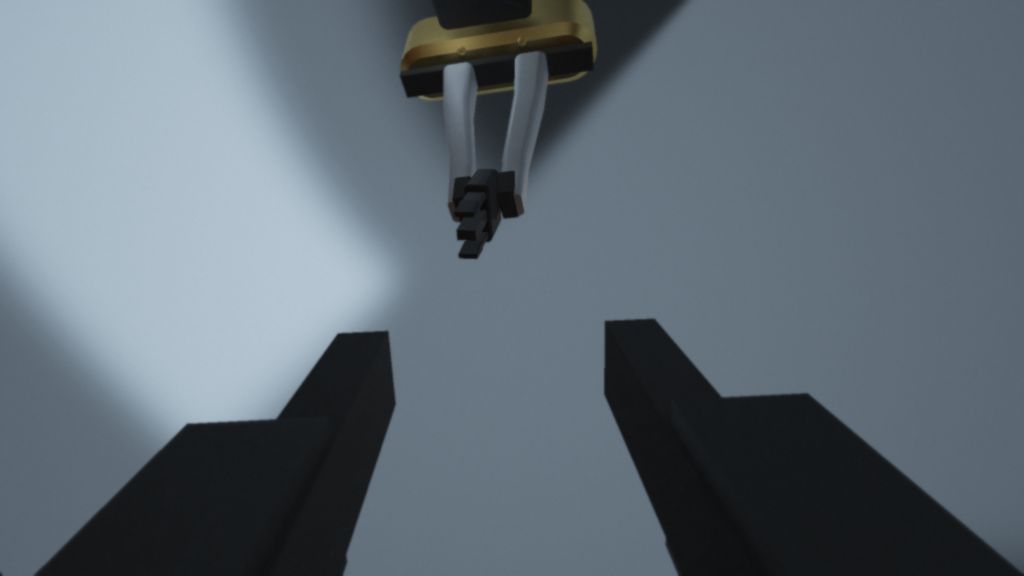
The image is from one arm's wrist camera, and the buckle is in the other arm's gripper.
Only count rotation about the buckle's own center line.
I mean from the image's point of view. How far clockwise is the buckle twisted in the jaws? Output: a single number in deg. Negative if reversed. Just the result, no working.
6
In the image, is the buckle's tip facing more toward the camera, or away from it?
toward
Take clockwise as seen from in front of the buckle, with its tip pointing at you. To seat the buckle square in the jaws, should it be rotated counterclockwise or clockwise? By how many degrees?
counterclockwise, 6 degrees
